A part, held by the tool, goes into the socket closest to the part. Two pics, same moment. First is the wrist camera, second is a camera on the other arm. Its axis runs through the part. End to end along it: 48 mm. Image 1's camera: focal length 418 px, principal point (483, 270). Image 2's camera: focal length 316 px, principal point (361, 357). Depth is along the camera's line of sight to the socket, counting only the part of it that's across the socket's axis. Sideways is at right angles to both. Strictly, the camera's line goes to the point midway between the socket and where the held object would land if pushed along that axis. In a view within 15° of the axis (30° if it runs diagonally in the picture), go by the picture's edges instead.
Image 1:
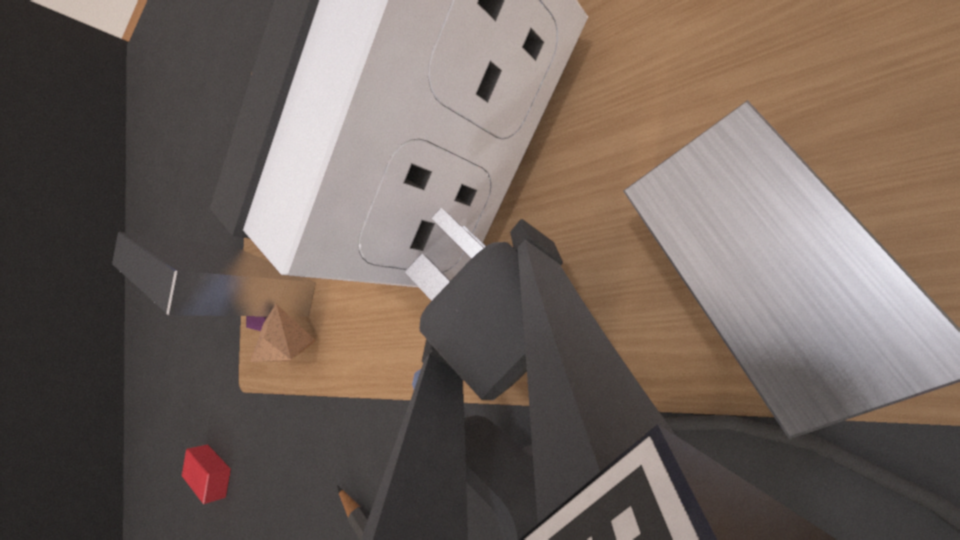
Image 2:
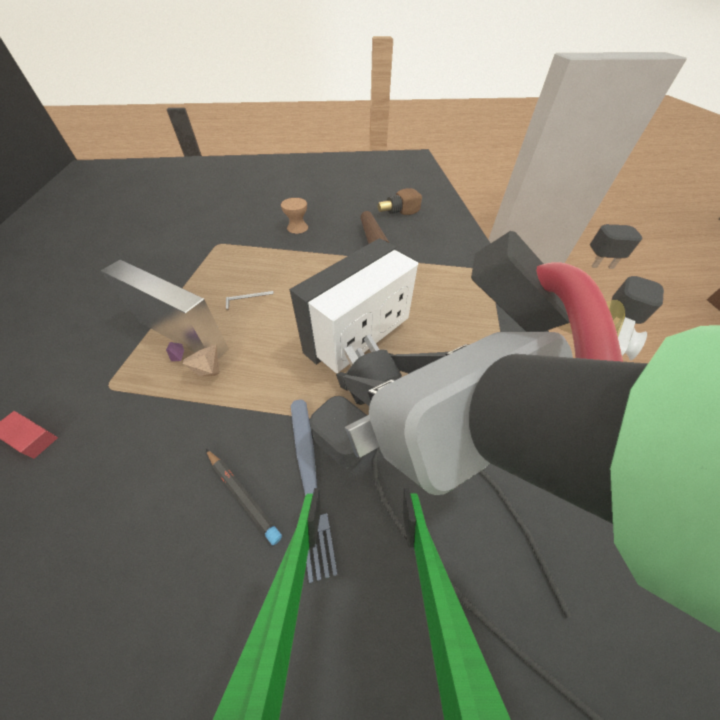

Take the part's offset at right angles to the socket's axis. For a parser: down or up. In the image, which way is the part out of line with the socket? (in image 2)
down
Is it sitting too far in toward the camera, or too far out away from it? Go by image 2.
Too far in toward the camera
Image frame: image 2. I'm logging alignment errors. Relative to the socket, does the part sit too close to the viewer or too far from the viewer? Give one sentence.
It sits too close to the viewer.
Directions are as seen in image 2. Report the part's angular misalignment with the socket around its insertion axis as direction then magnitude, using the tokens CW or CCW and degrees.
CW 15
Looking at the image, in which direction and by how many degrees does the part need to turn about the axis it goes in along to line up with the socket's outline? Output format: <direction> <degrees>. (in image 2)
counterclockwise 15
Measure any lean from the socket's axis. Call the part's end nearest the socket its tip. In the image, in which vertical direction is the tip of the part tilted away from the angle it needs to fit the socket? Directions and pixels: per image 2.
Up
